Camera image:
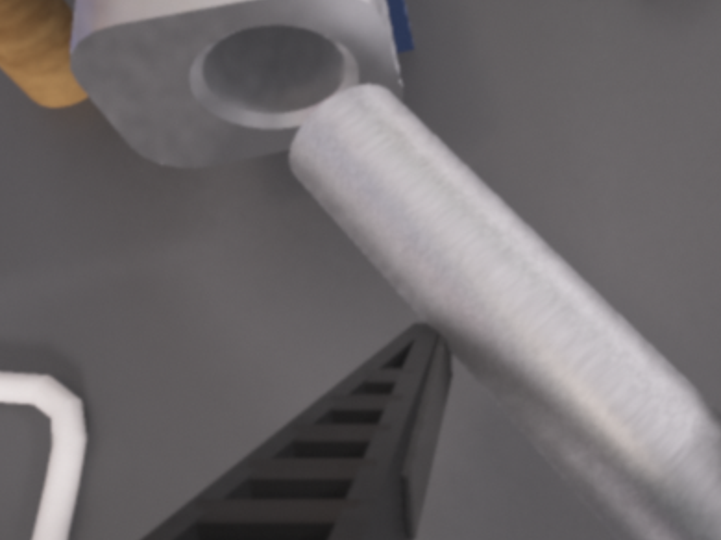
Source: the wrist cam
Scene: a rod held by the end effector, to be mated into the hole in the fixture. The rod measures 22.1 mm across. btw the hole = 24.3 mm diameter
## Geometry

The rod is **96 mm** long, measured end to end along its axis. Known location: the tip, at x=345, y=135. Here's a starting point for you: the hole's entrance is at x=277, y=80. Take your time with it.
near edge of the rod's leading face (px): x=339, y=92
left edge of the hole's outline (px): x=203, y=86
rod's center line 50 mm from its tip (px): x=534, y=332
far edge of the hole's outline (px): x=283, y=121
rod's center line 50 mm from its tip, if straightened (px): x=383, y=413
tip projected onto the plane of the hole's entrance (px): x=338, y=89
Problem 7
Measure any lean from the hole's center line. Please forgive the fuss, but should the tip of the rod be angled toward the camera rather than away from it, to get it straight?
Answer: Yes
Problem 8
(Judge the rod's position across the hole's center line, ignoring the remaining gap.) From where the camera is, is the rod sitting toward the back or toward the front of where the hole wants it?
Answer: back
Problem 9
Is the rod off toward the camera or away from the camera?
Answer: away from the camera
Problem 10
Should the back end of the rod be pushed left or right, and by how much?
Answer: Left, 28.0°
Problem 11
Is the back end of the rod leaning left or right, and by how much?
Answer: Right, 28.0°
